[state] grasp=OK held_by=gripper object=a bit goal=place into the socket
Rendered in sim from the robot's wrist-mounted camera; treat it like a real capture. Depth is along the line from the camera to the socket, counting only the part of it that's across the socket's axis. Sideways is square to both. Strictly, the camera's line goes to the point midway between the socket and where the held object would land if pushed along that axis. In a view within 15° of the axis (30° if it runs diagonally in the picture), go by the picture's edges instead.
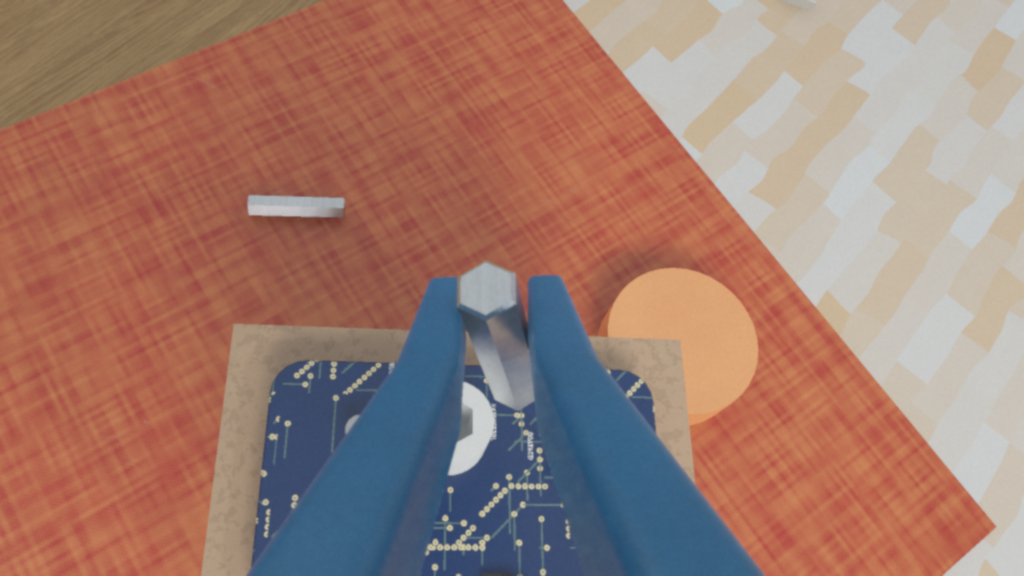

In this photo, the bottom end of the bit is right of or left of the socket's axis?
right
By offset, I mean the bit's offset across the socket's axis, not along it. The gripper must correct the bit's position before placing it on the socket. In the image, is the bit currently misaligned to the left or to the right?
To the right
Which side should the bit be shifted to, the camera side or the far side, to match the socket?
The camera side, 4 mm.
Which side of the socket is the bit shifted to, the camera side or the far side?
The far side, 4 mm.
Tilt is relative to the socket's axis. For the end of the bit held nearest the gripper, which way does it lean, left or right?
left
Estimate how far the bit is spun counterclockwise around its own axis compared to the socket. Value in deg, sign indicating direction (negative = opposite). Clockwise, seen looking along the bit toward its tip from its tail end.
0.4
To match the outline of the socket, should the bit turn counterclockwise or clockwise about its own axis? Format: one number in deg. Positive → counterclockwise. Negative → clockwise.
-0.4
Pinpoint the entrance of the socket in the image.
(451, 421)
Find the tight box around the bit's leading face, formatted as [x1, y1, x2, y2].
[498, 367, 537, 407]
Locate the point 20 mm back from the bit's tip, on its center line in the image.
(502, 340)
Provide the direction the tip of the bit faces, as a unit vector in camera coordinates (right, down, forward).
[0.12, 0.45, 0.88]
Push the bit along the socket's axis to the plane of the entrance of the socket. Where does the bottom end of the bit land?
(502, 417)
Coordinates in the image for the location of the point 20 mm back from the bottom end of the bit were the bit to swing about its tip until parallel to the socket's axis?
(537, 348)
